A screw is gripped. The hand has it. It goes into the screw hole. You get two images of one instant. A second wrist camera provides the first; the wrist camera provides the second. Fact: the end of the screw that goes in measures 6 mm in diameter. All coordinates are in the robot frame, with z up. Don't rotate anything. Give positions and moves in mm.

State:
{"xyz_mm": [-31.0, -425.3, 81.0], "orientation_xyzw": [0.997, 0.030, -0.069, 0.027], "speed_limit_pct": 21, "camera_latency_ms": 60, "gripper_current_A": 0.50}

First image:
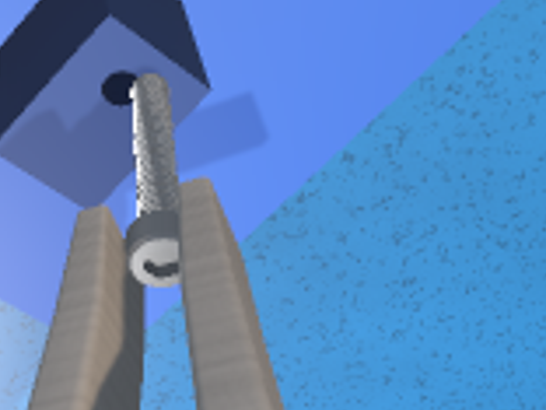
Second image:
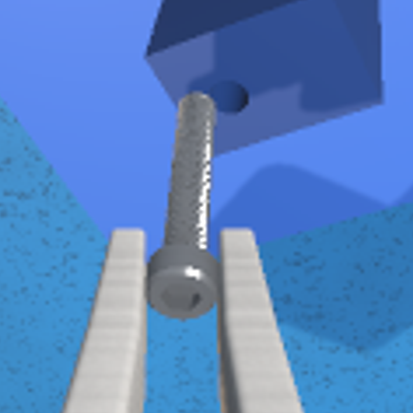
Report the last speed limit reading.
21%

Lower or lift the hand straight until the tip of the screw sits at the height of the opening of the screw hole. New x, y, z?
[-31.0, -425.3, 77.7]
